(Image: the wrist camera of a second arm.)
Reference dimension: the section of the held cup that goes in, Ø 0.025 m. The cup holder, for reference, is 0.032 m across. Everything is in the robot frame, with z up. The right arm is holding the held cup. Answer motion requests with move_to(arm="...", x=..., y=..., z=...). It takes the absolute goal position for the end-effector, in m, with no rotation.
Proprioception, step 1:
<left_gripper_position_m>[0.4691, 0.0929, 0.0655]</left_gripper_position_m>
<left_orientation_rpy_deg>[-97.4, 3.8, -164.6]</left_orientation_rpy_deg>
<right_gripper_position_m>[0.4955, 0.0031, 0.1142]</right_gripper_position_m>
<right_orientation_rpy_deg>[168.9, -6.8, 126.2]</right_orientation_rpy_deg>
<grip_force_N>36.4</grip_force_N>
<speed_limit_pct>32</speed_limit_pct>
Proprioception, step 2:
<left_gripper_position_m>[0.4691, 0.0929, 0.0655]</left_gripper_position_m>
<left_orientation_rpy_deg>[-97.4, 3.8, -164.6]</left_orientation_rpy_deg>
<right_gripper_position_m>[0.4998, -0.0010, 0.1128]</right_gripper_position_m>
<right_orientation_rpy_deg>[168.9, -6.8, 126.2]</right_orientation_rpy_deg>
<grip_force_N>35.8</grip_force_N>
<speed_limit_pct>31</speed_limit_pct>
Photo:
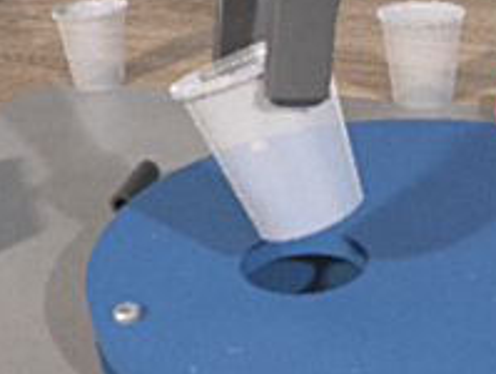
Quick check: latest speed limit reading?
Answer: 31%

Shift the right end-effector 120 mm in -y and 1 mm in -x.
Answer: move_to(arm="right", x=0.4988, y=-0.1210, z=0.1128)

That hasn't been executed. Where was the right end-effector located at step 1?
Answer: [0.4955, 0.0031, 0.1142]

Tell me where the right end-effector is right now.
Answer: [0.4998, -0.0010, 0.1128]
